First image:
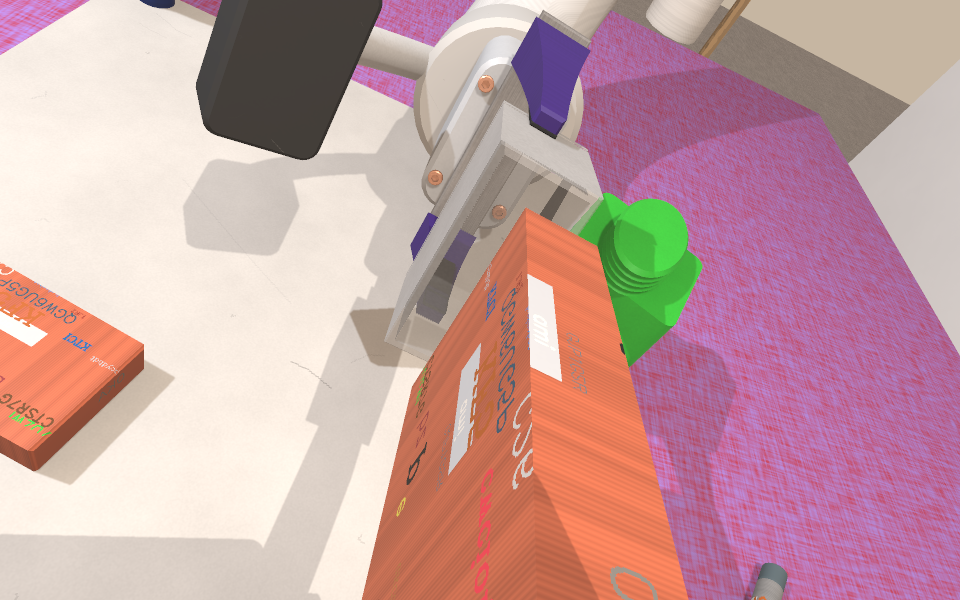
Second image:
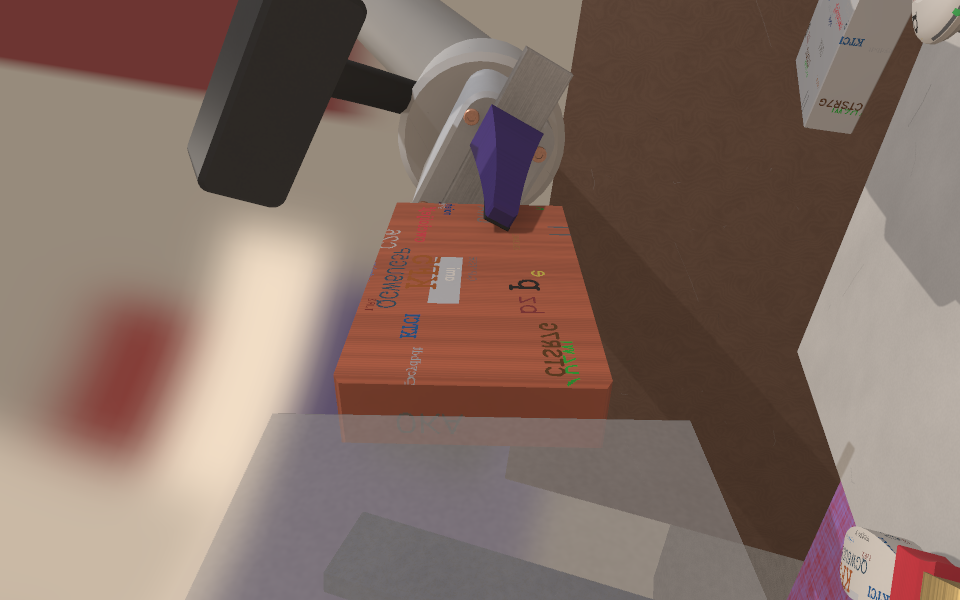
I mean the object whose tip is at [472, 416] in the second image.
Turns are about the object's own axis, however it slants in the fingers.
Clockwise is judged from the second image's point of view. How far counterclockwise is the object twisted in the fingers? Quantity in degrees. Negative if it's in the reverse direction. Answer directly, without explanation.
28
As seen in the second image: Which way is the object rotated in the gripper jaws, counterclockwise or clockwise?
counterclockwise
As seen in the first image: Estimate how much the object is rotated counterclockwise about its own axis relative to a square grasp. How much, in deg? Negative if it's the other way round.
-28
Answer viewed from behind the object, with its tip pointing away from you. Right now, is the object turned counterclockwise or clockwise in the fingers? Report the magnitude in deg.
28° clockwise
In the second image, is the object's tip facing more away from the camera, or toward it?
toward
